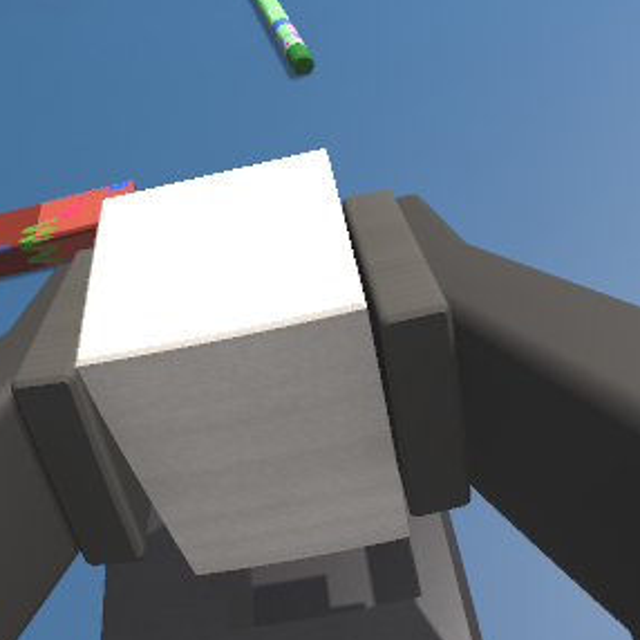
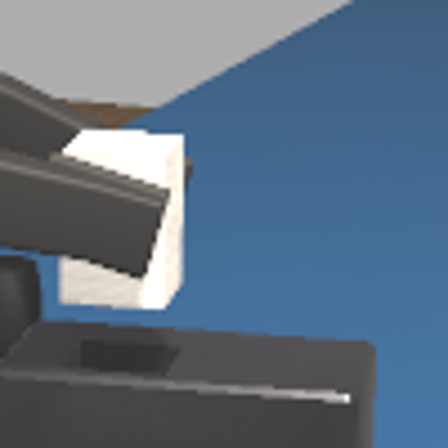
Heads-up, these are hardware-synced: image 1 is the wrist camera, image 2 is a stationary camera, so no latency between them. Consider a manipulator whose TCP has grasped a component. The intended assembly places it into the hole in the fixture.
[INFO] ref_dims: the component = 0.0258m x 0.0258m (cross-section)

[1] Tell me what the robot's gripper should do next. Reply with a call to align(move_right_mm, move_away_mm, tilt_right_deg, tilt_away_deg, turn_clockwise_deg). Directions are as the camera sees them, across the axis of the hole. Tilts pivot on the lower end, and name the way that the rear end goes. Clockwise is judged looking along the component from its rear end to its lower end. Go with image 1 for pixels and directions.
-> align(-0.1, 0.4, 0, 0, 0)
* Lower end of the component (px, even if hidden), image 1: (292, 475)
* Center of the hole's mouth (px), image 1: (313, 535)
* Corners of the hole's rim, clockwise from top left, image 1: (220, 479), (389, 446), (422, 596), (227, 630)
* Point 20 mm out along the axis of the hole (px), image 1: (285, 458)
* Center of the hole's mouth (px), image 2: (122, 357)
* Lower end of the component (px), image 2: (121, 294)
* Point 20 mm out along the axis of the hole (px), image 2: (123, 281)
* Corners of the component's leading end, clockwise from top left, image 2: (83, 279), (179, 286), (161, 310), (62, 303)
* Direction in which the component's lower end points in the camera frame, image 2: [-0.05, 0.96, 0.28]
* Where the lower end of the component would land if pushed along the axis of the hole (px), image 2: (120, 357)
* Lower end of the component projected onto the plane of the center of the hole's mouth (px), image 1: (315, 537)
